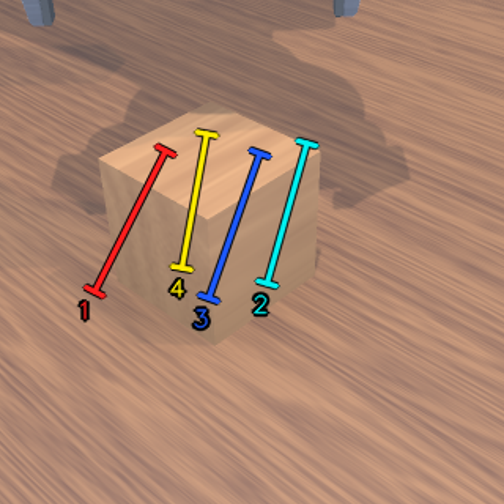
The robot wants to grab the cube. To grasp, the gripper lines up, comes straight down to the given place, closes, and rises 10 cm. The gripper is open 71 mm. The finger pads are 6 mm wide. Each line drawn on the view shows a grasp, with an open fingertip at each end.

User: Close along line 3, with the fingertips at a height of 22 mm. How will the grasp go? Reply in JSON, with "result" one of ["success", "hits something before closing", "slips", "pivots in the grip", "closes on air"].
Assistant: {"result": "success"}
